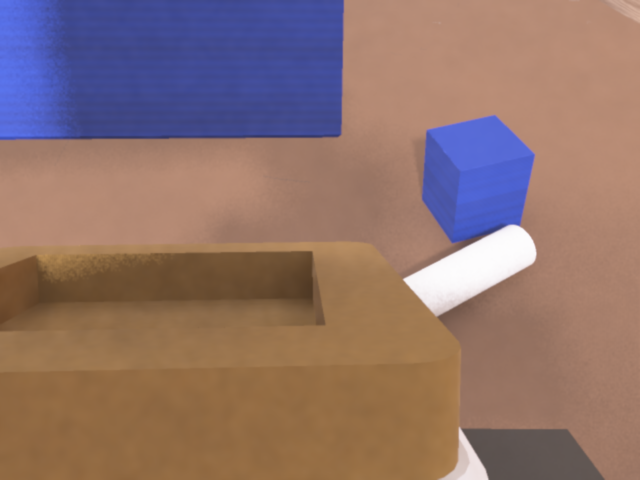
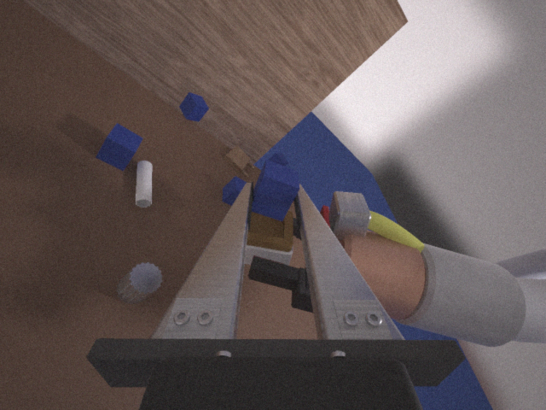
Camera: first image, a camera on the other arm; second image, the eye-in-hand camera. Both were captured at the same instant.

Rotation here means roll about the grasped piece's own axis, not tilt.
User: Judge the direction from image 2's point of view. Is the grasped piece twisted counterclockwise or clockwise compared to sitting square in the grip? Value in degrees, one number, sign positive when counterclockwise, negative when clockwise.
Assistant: -2

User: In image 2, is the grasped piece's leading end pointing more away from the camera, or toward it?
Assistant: Away
